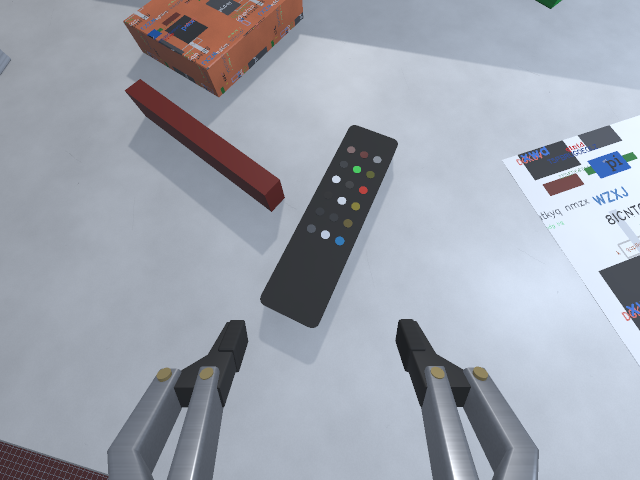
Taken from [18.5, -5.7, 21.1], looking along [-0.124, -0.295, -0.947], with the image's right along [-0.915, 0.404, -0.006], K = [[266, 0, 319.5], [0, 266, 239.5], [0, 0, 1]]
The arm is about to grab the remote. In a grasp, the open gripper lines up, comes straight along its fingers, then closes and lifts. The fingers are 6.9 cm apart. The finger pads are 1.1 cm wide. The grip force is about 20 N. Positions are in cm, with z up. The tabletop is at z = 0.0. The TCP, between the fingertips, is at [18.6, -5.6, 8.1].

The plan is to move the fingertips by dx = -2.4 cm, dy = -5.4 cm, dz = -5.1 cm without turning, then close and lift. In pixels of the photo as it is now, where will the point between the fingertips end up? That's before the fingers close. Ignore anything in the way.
[321, 243]

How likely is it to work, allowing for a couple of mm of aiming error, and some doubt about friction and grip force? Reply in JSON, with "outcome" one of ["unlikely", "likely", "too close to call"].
{"outcome": "unlikely"}
